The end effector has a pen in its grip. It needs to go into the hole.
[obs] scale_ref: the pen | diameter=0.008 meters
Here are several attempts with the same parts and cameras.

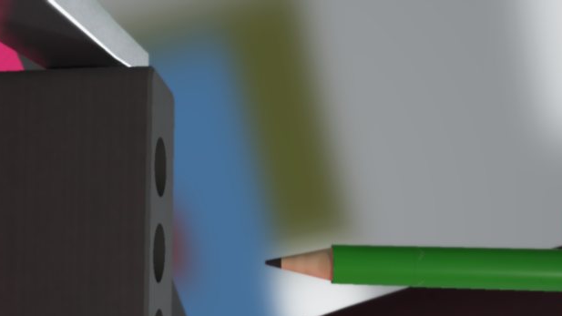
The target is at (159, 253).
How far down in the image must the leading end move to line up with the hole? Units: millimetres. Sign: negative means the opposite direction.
-1.5
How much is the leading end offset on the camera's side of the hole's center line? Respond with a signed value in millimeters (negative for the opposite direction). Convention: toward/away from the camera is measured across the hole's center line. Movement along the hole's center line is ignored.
+0.5
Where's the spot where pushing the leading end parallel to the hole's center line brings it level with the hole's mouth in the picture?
(158, 260)

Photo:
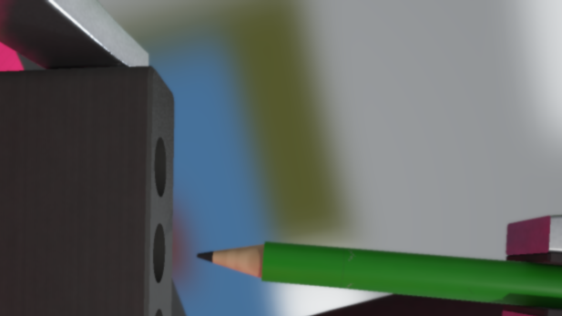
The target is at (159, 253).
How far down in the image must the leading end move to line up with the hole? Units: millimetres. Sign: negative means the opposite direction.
-0.3
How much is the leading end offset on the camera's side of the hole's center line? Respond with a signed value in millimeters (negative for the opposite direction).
+4.7
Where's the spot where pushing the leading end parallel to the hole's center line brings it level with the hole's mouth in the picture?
(154, 254)

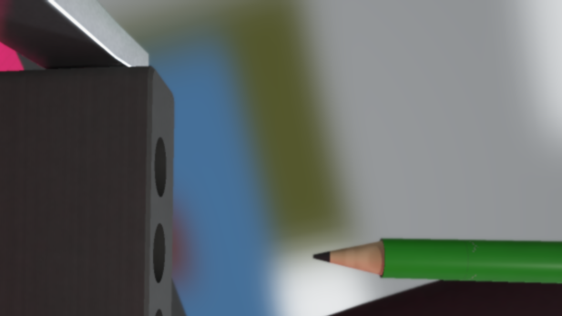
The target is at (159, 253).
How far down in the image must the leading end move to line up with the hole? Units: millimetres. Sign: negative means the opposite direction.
0.0
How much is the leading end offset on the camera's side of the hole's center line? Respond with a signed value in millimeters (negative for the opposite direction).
0.0
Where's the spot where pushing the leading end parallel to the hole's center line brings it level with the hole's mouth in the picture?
(159, 253)

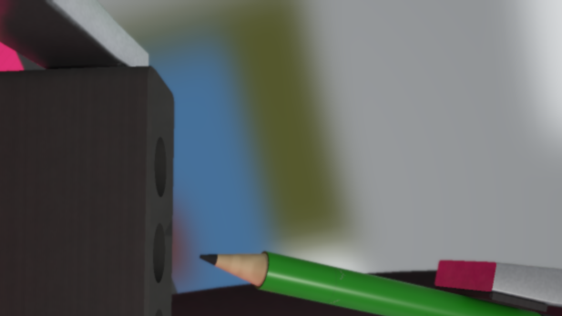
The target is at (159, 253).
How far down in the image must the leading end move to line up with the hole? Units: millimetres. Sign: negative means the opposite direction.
-0.5
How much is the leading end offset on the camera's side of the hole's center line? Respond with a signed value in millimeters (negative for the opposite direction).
+5.0
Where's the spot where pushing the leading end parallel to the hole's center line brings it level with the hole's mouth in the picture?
(154, 255)

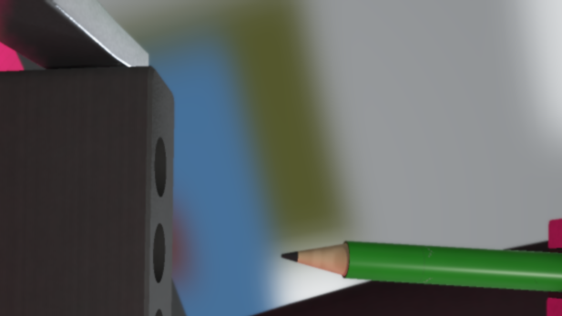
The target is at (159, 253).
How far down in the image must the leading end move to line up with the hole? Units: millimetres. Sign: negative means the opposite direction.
0.0
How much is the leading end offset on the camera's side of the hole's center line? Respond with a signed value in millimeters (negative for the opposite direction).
-3.4
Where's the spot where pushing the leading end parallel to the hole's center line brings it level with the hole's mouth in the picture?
(162, 253)

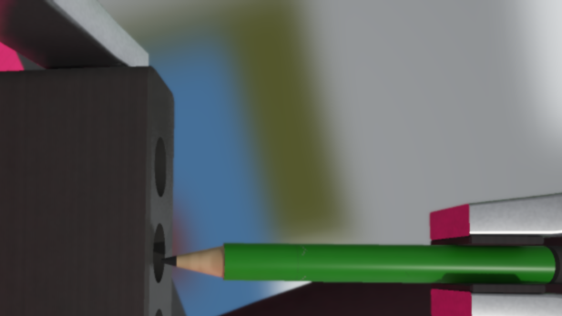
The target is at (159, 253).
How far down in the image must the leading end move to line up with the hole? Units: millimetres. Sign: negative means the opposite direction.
-1.7
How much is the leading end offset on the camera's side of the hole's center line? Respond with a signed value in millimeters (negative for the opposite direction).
+0.4
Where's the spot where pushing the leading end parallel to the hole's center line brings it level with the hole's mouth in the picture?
(158, 260)

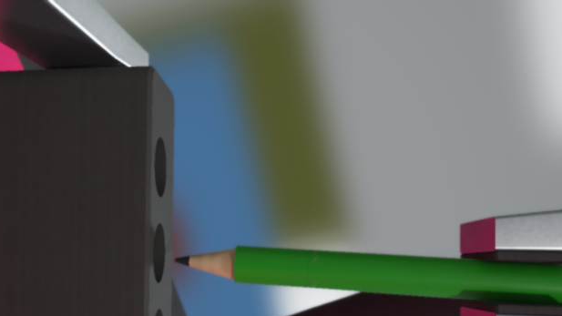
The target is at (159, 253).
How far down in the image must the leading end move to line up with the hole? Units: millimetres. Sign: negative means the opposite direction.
-1.4
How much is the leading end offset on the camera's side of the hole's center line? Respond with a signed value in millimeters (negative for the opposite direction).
-3.4
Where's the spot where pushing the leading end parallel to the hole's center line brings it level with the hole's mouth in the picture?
(162, 259)

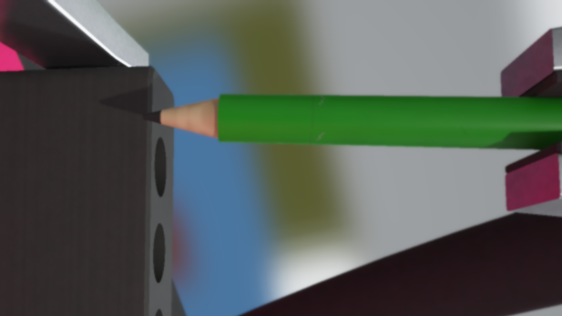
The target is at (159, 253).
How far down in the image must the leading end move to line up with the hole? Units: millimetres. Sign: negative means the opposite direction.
+26.0
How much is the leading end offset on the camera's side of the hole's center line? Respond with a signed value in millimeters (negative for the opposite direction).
+21.7
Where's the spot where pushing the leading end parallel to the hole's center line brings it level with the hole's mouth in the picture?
(134, 116)
